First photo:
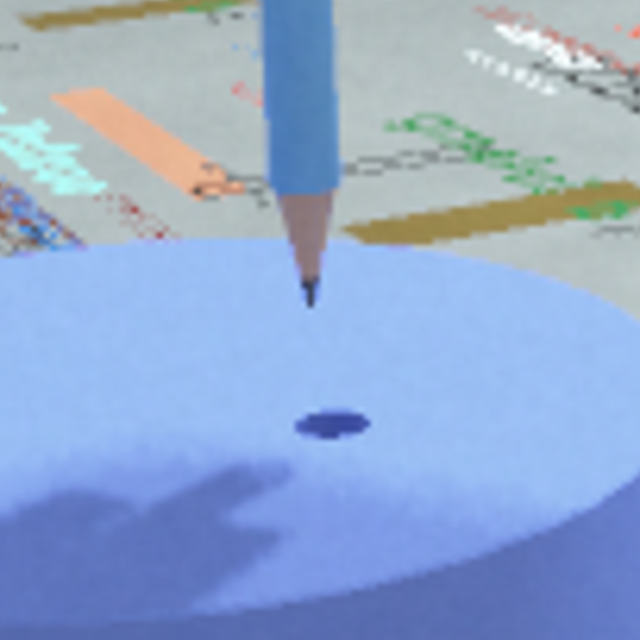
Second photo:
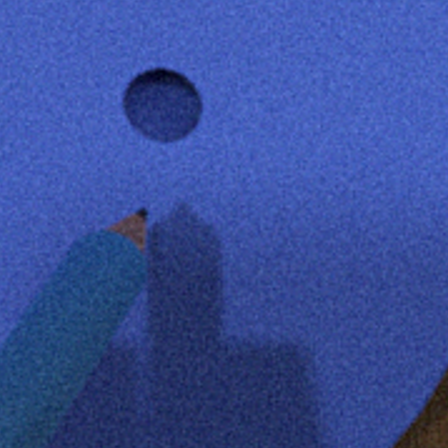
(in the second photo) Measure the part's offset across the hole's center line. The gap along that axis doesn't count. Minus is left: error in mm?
1.7 mm
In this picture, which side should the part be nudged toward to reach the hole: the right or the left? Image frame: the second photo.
It should be nudged toward the left.
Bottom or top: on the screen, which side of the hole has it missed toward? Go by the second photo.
bottom
